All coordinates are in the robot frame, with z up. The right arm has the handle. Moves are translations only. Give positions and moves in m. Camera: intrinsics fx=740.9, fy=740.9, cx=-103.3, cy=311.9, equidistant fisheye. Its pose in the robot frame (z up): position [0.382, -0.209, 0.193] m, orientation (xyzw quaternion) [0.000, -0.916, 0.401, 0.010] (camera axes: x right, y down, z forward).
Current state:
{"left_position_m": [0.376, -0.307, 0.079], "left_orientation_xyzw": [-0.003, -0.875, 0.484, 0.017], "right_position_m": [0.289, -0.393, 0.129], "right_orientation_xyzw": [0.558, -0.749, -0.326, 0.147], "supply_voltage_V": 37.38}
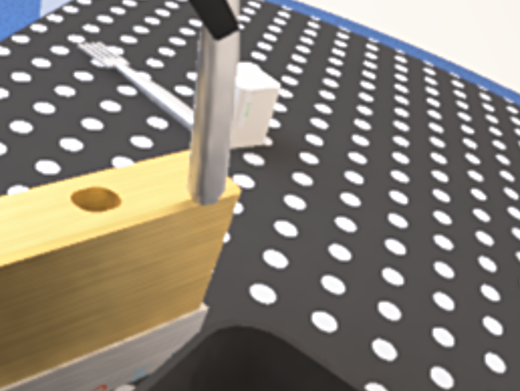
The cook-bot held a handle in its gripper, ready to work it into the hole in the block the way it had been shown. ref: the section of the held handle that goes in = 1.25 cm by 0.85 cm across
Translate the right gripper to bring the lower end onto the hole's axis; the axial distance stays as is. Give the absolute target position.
[0.324, -0.393, 0.129]
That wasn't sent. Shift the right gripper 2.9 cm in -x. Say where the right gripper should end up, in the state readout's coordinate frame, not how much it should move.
[0.260, -0.393, 0.129]
